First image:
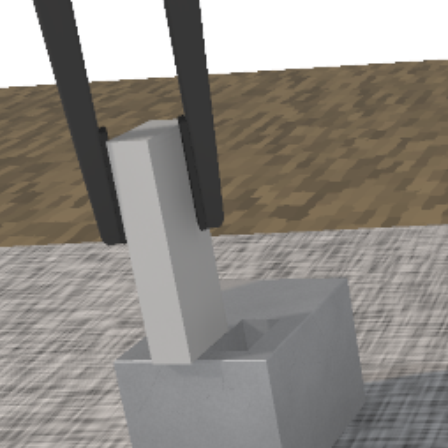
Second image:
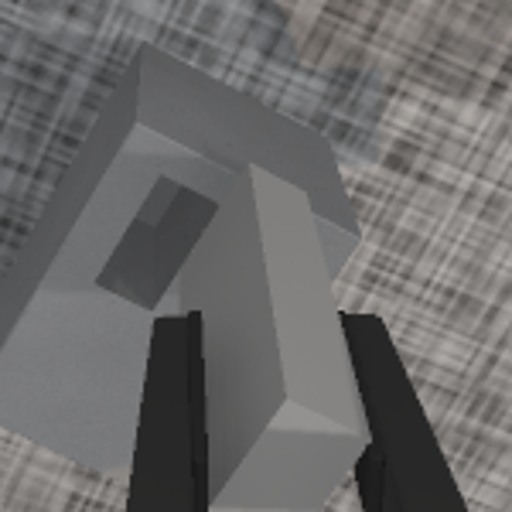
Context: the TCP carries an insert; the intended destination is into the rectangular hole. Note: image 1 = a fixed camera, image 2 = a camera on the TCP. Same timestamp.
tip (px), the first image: (191, 346)
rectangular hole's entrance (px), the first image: (244, 334)
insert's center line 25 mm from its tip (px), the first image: (173, 258)
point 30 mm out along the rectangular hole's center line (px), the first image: (225, 229)
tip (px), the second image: (242, 231)
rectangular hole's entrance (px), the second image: (156, 244)
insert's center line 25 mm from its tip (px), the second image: (252, 318)
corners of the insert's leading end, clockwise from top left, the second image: (249, 161), (306, 192), (235, 298), (178, 270)
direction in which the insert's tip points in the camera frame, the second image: [0.00, -0.29, 0.96]
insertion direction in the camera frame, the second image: [0.00, -0.29, 0.96]
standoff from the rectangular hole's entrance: 0.4 mm
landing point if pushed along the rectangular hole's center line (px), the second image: (241, 230)
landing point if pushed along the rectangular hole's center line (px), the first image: (191, 348)

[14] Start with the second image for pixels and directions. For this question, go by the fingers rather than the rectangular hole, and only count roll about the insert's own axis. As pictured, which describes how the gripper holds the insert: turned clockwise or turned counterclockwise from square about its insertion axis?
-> It's held turned clockwise from square.

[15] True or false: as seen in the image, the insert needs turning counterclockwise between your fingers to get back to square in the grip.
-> True

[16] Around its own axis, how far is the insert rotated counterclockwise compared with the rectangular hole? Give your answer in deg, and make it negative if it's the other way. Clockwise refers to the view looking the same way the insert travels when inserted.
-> 0

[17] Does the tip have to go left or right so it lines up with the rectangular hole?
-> left

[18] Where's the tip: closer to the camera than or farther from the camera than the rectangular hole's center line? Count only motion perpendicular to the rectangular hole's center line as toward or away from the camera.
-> closer

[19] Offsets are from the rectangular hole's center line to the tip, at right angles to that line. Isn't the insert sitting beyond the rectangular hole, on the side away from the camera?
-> No

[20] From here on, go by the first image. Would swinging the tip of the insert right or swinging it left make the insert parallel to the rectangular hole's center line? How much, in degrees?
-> 0°
